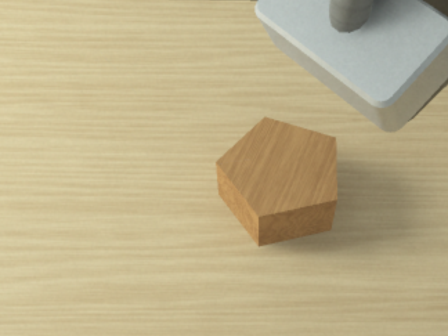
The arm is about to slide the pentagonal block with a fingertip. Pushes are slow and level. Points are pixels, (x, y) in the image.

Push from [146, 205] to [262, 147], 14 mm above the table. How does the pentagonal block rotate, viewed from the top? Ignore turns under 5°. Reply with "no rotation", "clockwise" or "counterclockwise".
clockwise
